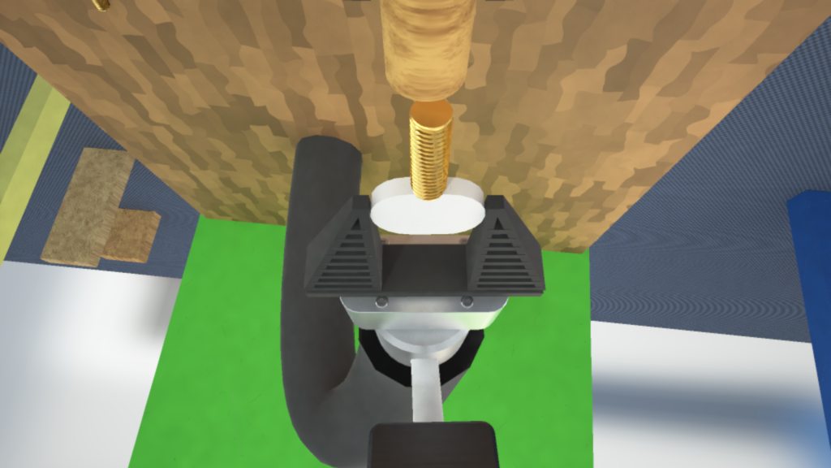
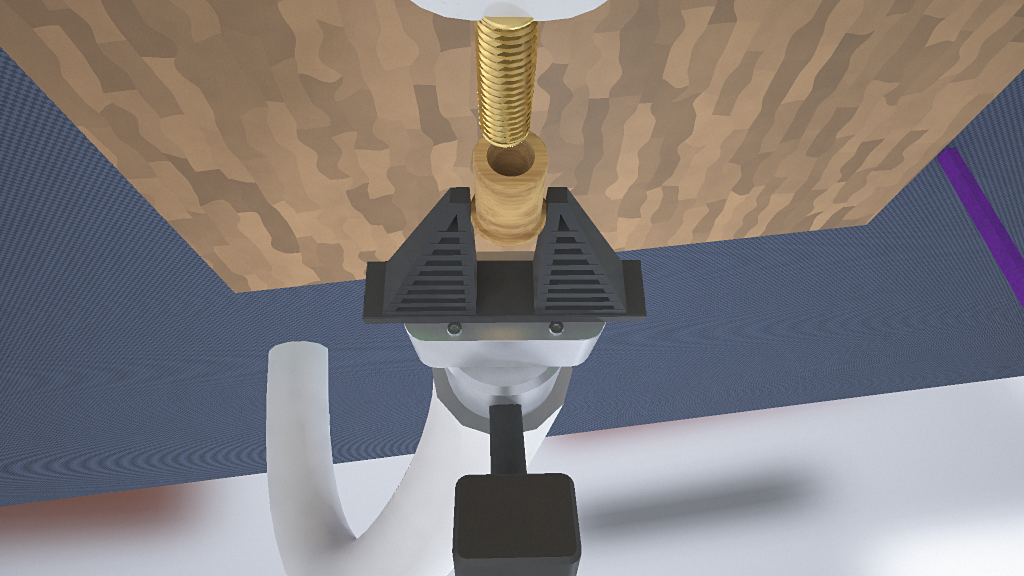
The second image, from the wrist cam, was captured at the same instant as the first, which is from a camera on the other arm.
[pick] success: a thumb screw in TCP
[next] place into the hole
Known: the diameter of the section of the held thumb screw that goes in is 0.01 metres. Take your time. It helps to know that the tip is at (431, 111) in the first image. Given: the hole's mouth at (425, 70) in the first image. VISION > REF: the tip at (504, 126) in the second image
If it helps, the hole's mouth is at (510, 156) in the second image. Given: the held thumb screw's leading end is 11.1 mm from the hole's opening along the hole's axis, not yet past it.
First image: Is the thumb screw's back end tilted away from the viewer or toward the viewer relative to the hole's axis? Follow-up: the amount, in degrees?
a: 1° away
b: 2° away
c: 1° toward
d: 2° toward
d
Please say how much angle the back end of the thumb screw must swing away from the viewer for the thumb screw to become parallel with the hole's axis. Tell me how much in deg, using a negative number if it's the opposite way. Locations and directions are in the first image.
+2
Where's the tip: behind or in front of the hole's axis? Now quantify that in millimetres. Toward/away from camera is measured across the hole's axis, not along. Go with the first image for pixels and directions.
In front, 1.0 mm
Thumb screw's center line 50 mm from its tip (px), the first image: (426, 221)
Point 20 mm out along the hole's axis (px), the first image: (424, 132)
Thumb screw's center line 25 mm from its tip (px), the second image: (507, 27)
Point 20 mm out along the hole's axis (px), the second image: (513, 90)
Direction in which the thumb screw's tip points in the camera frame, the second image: [-0.03, 0.34, 0.94]
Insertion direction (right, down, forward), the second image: [-0.03, 0.38, 0.92]
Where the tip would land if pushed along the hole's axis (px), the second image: (504, 160)
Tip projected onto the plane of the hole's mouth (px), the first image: (433, 75)
